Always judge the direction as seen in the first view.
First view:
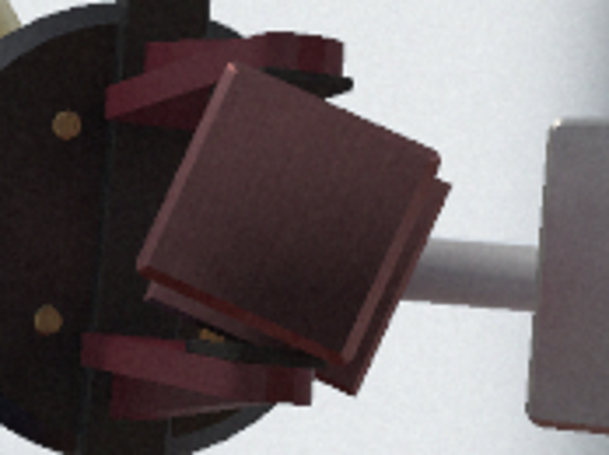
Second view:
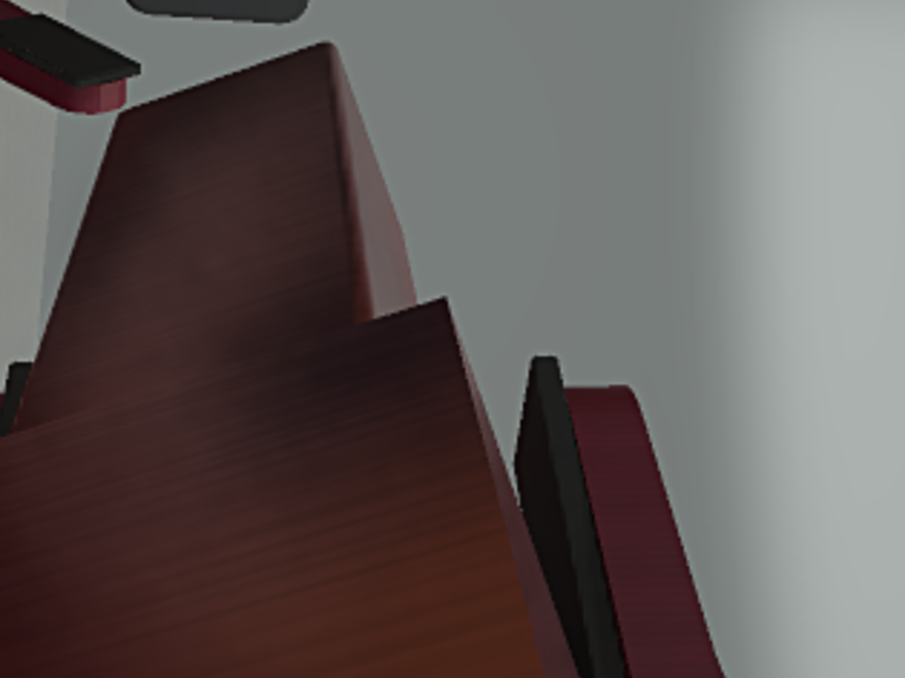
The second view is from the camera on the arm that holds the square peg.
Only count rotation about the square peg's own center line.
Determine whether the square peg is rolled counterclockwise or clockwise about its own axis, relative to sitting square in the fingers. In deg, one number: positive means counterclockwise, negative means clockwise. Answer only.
-19

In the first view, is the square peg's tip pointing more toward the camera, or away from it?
toward

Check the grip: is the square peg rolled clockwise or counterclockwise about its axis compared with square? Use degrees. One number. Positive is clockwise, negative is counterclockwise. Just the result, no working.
19

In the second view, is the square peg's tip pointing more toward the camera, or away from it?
away
